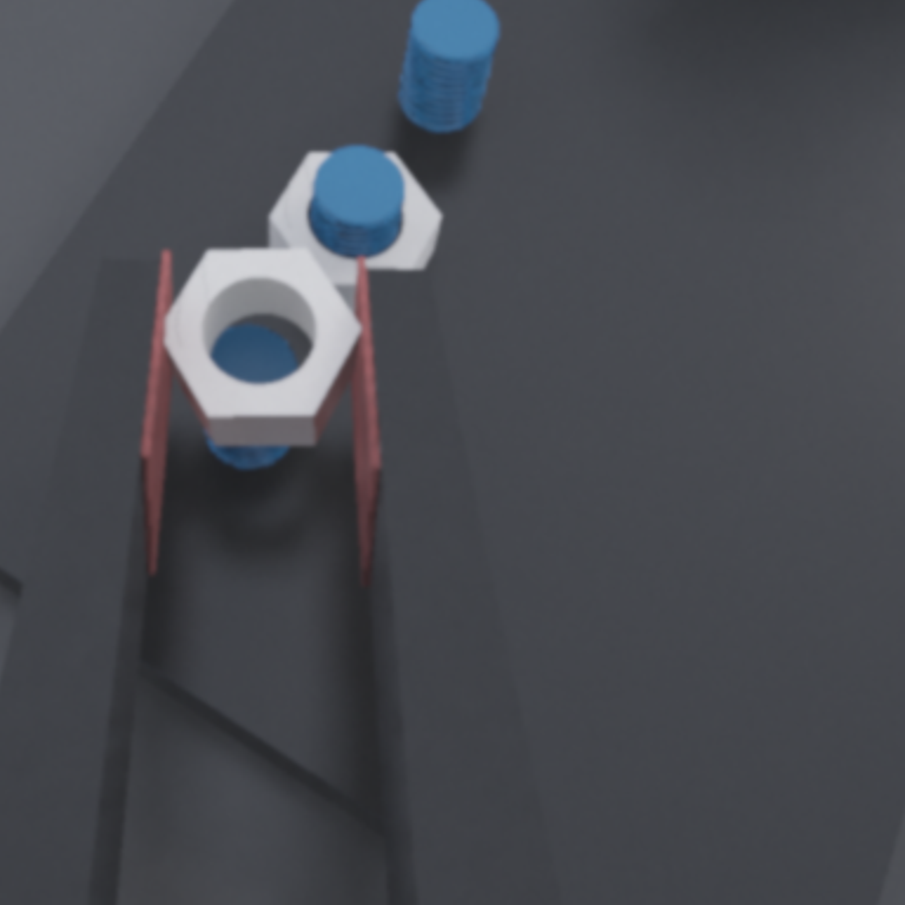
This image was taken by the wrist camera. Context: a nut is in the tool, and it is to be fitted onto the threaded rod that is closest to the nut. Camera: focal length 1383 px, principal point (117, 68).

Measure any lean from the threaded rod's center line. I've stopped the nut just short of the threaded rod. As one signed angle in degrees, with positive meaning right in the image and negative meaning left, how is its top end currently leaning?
-3°
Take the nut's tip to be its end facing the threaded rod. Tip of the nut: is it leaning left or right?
Right.
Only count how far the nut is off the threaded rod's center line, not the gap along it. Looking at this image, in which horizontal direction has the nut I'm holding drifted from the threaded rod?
To the right.
